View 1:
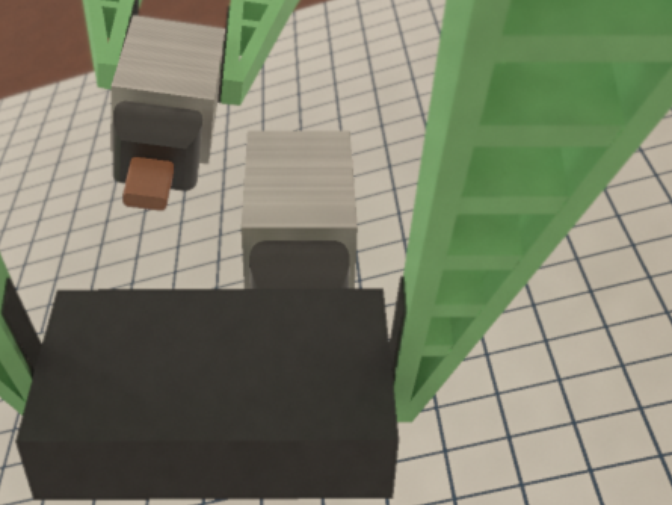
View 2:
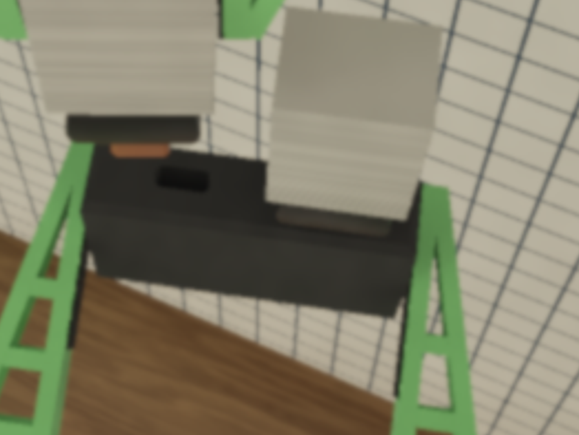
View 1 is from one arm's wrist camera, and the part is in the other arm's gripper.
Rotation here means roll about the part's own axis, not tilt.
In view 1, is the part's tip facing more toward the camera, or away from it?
toward
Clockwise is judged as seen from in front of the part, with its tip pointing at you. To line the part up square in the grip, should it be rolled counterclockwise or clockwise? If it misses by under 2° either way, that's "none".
none
